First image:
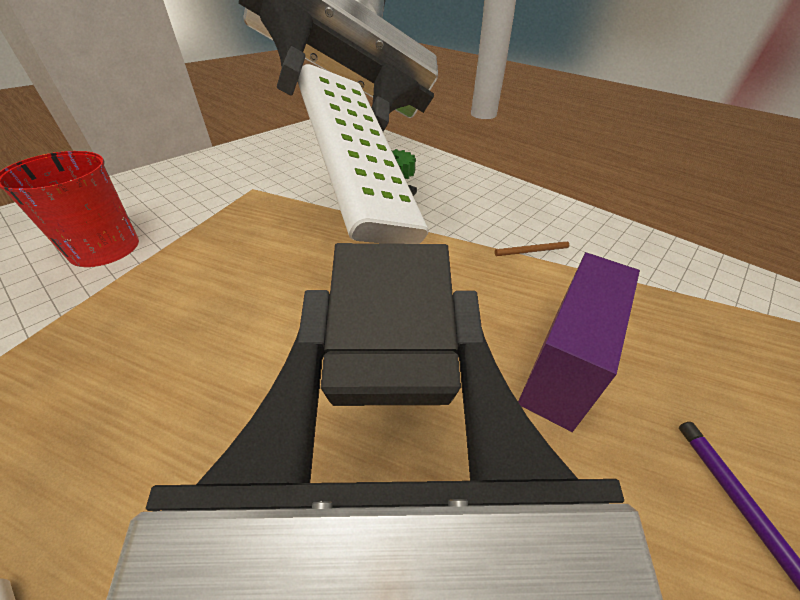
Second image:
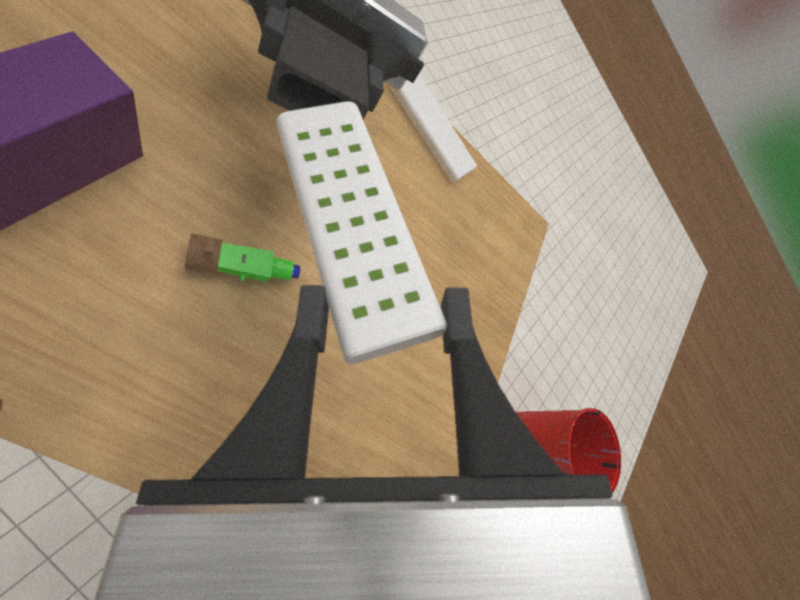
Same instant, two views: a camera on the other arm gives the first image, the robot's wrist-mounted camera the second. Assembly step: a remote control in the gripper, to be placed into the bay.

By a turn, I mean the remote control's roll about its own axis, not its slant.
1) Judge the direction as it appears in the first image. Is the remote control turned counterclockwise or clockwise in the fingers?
Counterclockwise
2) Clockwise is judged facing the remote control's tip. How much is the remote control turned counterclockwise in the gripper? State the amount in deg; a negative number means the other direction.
2
